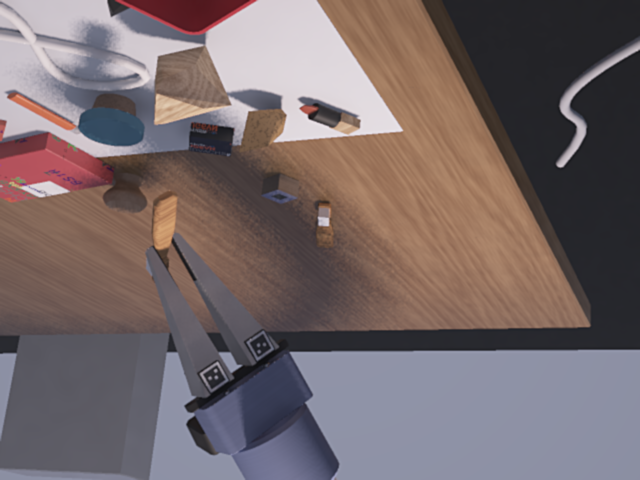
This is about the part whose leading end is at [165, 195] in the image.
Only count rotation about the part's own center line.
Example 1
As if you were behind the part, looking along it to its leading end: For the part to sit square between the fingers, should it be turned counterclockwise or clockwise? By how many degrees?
clockwise, 2 degrees
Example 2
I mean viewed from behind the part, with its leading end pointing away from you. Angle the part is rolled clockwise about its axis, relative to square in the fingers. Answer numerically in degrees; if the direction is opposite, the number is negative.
-2
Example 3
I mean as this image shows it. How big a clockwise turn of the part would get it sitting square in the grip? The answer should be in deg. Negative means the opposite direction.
-2
